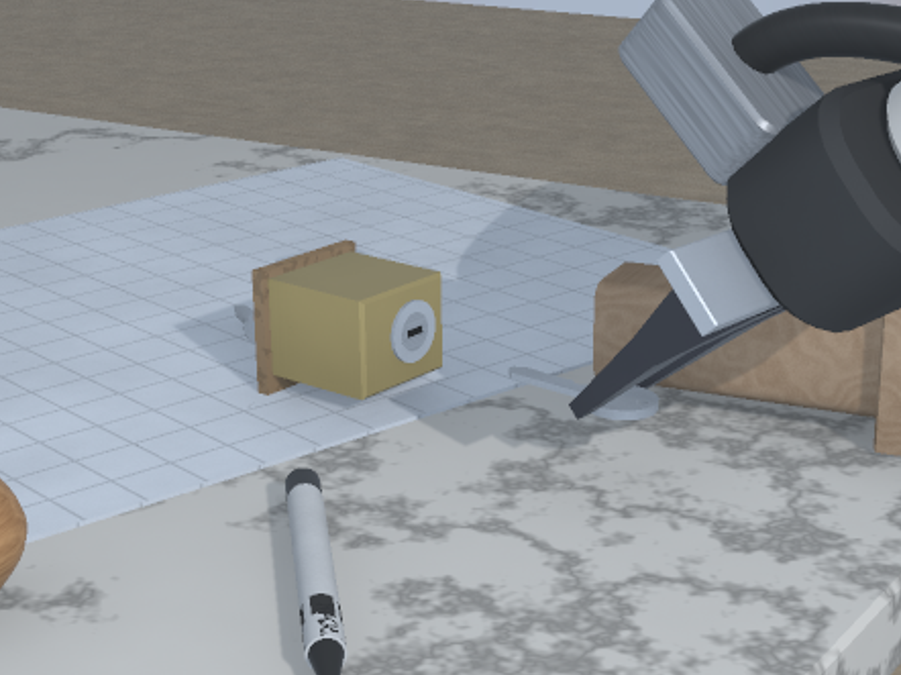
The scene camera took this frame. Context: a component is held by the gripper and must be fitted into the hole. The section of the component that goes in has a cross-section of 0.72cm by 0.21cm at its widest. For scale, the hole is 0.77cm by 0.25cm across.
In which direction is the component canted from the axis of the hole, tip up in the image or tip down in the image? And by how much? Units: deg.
1.0° up
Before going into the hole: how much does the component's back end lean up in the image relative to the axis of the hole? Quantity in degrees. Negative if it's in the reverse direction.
-1.0
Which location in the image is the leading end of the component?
(510, 370)
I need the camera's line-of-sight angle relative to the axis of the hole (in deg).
51.4
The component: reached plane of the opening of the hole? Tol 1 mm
No
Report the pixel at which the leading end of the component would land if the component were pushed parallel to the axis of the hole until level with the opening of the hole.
(389, 339)
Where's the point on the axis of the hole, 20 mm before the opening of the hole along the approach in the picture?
(461, 343)
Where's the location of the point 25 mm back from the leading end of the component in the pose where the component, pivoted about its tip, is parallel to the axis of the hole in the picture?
(575, 387)
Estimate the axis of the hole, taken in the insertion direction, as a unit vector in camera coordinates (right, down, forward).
[-0.76, -0.23, 0.61]
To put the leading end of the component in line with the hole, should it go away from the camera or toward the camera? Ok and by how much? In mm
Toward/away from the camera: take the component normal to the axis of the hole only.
11.8 mm away
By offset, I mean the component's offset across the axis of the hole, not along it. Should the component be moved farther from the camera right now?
Yes
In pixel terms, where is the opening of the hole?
(414, 331)
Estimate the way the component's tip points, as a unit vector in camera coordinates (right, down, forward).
[-0.79, -0.25, 0.56]
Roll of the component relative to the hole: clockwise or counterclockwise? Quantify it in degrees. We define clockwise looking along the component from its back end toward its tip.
Unclear from this view: somewhere between 10.0° clockwise and 25.0° counterclockwise. A closer look or another angle would help.
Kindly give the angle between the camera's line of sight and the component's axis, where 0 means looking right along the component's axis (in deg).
57.5
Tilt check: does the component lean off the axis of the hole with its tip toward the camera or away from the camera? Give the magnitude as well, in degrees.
3.2° toward
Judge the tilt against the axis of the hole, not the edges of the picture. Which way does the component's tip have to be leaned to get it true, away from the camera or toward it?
Away
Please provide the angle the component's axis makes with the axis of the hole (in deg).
3.4
